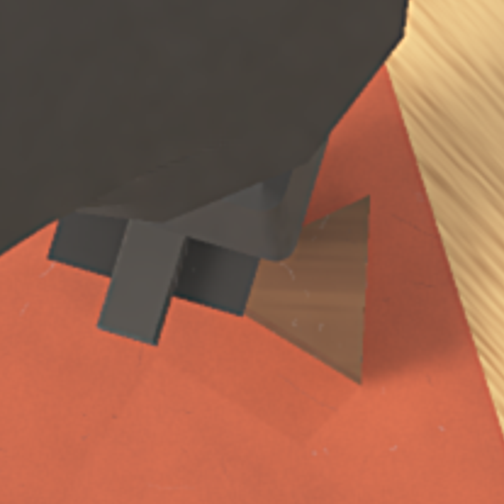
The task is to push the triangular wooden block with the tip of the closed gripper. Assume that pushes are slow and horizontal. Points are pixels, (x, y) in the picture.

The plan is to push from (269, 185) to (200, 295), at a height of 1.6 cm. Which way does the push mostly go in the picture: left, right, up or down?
down

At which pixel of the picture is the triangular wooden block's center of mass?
(310, 289)

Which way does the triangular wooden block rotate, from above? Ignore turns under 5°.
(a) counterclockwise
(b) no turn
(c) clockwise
a
